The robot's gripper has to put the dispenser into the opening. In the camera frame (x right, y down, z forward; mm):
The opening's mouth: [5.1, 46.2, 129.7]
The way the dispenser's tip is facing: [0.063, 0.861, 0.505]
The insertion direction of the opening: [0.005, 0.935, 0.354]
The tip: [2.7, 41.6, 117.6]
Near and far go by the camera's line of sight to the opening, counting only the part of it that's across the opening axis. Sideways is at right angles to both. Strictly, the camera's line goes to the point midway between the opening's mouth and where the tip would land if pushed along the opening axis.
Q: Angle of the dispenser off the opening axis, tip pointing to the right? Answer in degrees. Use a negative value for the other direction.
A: 3
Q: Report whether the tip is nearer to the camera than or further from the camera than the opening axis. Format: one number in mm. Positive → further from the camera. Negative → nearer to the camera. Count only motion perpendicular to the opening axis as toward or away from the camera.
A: -9.7
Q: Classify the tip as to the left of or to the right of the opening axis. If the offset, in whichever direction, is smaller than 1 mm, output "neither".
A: Left
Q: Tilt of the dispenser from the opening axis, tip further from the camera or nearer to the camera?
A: Further
